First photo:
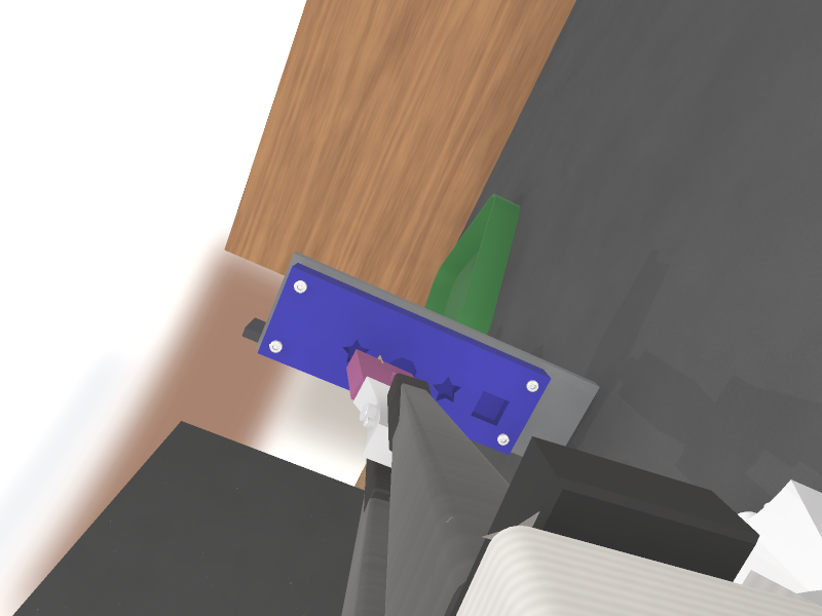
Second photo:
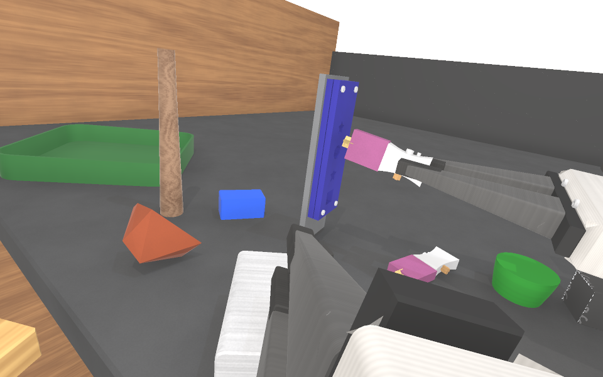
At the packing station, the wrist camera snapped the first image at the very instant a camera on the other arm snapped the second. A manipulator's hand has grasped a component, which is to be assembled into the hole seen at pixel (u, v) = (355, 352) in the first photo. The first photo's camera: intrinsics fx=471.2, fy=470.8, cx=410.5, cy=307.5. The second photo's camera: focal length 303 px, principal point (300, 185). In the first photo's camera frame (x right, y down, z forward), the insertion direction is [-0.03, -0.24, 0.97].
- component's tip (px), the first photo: (378, 365)
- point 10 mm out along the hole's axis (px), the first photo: (353, 361)
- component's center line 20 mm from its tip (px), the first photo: (385, 387)
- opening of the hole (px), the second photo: (341, 127)
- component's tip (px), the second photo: (344, 141)
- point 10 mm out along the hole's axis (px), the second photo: (353, 130)
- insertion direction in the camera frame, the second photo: [-0.85, -0.28, 0.44]
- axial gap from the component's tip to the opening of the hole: 0.43 cm
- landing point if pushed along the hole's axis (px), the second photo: (339, 140)
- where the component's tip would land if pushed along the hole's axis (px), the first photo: (378, 361)
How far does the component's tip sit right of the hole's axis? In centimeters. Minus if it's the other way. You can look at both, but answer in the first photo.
+0.91
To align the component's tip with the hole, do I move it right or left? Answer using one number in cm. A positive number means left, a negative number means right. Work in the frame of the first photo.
+0.91
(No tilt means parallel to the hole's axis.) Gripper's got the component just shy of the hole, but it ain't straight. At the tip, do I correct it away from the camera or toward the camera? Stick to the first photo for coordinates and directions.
Toward
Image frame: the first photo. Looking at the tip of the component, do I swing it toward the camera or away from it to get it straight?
Toward
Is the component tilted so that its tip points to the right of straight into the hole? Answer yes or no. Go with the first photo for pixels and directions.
no
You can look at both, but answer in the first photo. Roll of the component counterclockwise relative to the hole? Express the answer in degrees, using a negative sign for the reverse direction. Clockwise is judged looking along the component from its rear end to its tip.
-4.1
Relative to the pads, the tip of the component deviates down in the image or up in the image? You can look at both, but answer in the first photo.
down
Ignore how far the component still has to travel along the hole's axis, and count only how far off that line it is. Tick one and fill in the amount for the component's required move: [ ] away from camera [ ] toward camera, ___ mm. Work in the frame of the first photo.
Toward camera, 2.0 mm
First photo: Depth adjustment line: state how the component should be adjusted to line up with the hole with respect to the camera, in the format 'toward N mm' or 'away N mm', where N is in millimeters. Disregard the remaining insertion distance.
toward 2.0 mm
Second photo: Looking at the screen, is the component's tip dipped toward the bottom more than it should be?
No
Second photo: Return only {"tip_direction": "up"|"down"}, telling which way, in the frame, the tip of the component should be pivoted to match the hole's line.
{"tip_direction": "down"}
